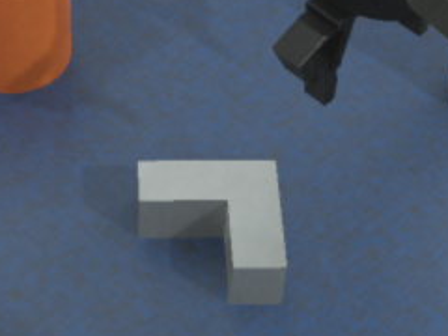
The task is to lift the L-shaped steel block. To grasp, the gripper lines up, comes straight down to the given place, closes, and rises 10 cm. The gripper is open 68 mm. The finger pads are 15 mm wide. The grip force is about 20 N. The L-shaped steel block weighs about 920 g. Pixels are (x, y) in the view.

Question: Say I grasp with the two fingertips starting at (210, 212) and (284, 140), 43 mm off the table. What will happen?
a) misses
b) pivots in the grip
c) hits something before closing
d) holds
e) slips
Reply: a
